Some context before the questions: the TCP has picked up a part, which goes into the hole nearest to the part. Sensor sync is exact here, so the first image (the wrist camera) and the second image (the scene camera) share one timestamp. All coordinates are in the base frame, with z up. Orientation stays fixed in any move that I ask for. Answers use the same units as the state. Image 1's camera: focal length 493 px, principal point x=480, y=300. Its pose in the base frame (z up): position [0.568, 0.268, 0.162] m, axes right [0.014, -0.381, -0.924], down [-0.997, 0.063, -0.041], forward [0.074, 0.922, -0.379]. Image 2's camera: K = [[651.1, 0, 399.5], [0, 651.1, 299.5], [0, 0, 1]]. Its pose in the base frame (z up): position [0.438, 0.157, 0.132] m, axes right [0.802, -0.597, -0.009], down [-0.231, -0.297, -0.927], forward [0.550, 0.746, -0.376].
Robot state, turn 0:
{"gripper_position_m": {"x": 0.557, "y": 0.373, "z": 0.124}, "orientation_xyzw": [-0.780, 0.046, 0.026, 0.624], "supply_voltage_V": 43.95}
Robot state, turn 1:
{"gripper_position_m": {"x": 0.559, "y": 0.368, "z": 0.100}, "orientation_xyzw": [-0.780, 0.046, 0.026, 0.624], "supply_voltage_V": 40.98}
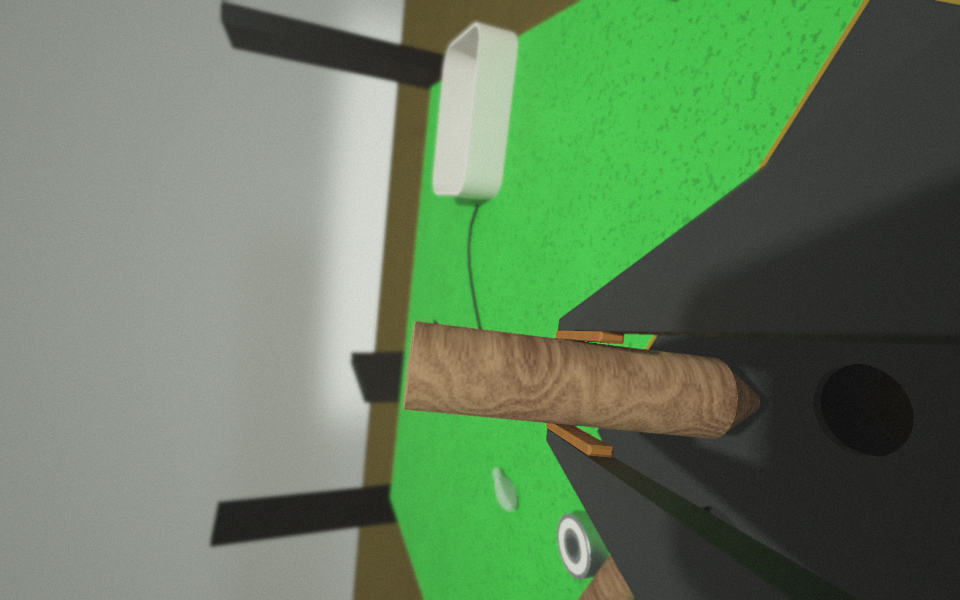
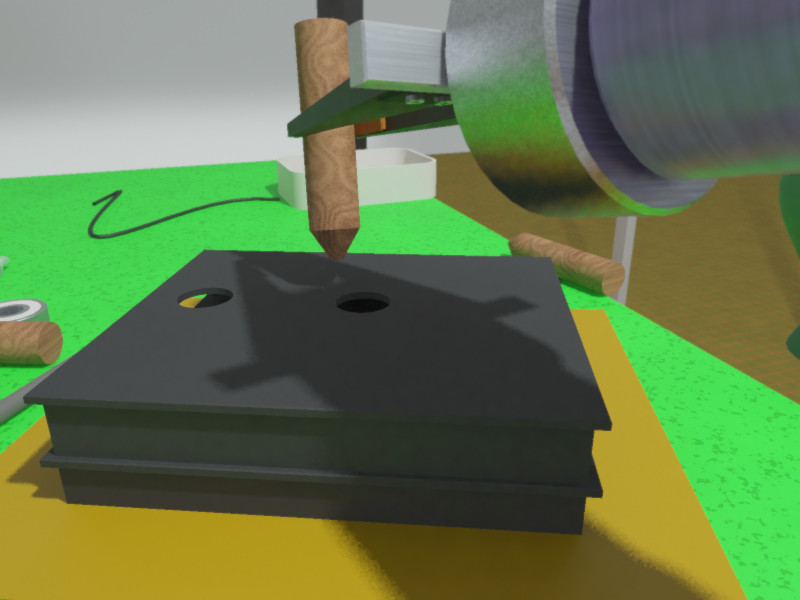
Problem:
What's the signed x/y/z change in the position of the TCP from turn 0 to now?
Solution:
{"x": 0.002, "y": -0.005, "z": -0.024}
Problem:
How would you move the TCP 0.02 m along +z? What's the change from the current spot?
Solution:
{"x": 0.000, "y": 0.000, "z": 0.020}
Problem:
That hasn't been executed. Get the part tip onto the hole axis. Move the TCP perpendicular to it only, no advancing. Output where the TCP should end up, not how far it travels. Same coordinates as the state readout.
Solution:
{"x": 0.559, "y": 0.352, "z": 0.100}
